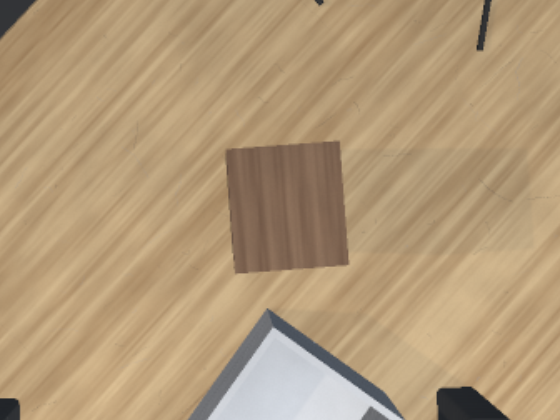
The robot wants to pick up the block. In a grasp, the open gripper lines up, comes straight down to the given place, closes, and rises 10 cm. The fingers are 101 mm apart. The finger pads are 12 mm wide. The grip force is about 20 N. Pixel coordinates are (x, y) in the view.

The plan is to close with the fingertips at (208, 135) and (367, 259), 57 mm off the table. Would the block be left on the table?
No
